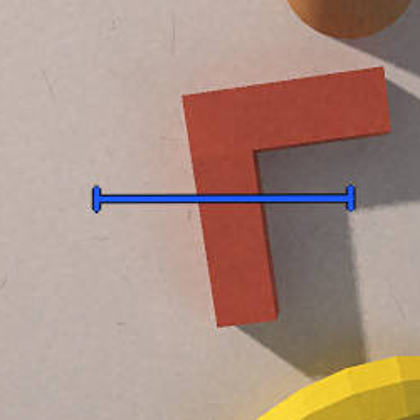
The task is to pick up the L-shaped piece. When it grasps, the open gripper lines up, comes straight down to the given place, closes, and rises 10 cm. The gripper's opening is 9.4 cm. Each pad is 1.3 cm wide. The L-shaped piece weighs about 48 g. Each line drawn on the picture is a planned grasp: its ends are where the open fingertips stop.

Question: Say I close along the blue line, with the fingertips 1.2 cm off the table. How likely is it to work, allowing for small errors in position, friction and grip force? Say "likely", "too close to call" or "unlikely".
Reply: likely
